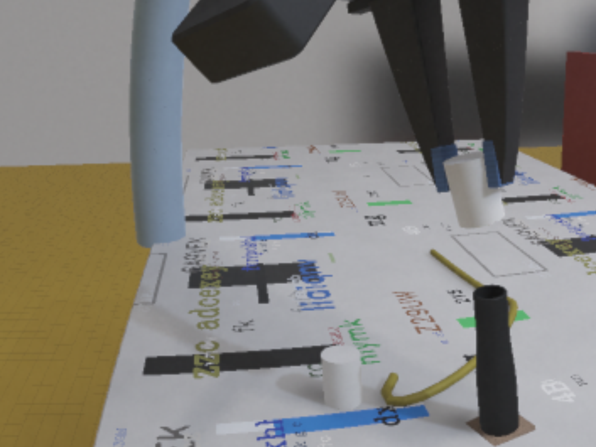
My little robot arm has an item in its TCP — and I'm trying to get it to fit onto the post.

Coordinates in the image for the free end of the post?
[489, 291]

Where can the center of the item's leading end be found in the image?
[482, 220]

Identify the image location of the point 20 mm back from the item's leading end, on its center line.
[472, 180]

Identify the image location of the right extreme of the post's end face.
[507, 290]

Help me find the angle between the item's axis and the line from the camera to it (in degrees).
74.5

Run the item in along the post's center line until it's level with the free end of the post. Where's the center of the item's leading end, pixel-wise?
[487, 291]

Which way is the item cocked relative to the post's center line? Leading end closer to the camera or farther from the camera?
closer

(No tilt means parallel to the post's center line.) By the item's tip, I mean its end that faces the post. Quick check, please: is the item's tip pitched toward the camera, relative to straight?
Yes

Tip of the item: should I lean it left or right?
Left.

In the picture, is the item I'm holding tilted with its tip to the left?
No
